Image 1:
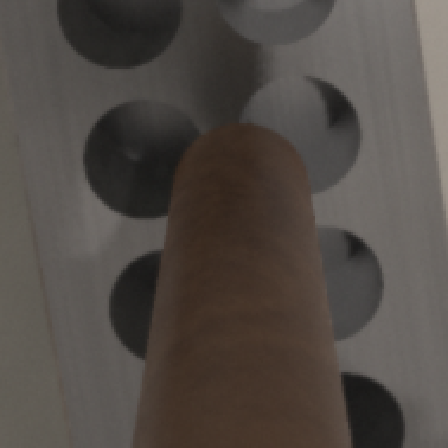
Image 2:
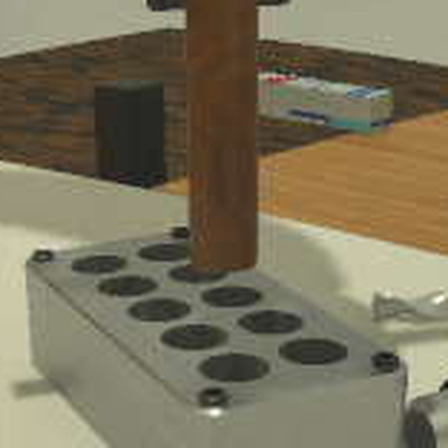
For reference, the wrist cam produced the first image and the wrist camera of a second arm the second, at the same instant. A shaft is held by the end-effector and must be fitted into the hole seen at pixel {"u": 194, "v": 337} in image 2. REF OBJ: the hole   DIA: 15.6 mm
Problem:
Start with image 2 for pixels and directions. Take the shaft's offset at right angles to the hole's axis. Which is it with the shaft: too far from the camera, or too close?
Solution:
Too far from the camera, 2.8 mm.
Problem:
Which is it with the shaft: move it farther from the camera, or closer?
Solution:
Move it closer to the camera, 2.8 mm.
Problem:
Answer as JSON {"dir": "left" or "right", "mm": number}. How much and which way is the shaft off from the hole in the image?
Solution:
{"dir": "right", "mm": 6.8}
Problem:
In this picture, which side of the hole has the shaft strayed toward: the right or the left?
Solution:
It has strayed toward the right.
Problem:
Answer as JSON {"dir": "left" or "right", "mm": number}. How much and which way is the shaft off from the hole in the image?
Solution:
{"dir": "right", "mm": 6.8}
